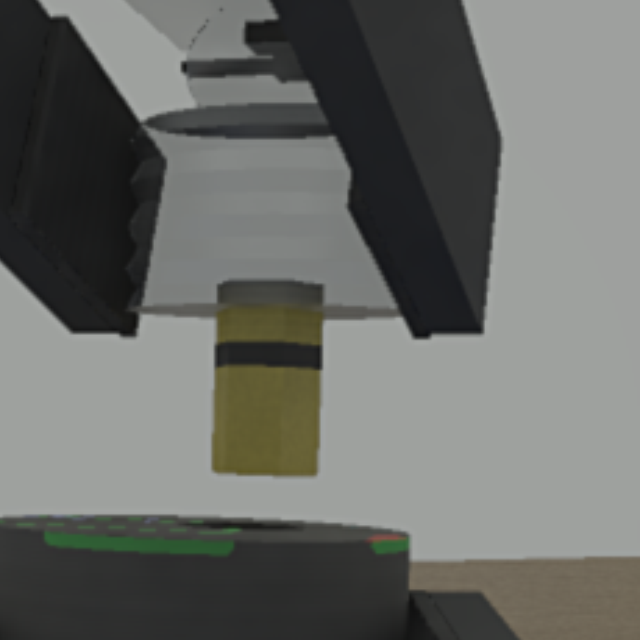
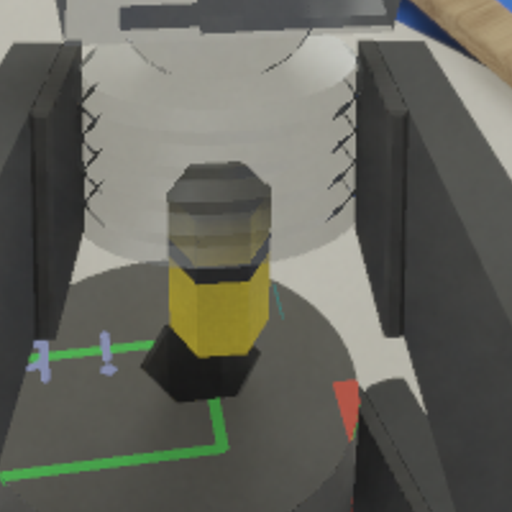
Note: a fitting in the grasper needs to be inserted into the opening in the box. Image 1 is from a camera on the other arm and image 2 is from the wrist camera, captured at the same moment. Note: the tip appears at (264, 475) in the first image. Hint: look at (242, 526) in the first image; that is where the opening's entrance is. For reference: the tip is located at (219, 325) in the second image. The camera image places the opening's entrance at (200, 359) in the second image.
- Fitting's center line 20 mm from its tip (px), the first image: (270, 291)
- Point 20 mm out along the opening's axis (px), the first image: (248, 343)
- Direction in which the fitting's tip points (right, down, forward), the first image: [-0.03, 1.00, 0.01]
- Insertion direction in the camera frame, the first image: [-0.03, 1.00, 0.01]
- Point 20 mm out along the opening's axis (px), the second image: (199, 234)
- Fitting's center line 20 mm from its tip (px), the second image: (219, 196)
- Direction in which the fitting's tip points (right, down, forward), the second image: [-0.01, 0.88, 0.47]
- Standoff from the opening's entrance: 6 mm
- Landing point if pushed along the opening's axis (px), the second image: (219, 359)
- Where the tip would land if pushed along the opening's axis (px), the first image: (262, 527)
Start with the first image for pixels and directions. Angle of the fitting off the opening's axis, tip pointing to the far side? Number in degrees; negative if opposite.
0
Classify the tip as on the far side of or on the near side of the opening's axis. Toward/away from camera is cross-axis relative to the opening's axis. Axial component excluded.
Near side
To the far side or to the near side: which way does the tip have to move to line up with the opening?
Far side
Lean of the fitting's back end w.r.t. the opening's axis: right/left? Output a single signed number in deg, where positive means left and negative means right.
0
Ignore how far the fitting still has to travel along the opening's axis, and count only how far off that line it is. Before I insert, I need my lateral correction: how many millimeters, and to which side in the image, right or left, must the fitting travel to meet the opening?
2 mm, left
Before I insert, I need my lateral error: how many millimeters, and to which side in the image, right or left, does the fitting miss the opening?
2 mm, right
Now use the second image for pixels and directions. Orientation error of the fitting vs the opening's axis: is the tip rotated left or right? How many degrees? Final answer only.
0°
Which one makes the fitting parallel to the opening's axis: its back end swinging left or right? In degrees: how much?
0°
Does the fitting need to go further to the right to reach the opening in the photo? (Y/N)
N
